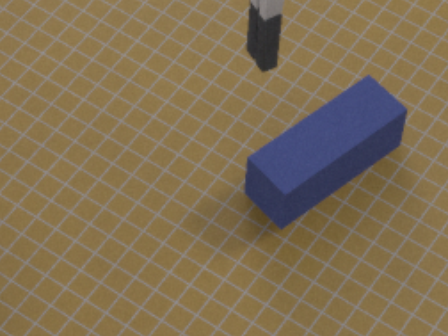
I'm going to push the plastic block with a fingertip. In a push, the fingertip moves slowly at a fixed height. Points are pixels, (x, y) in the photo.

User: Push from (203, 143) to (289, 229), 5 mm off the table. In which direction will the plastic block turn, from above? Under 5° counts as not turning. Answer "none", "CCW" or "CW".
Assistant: CCW
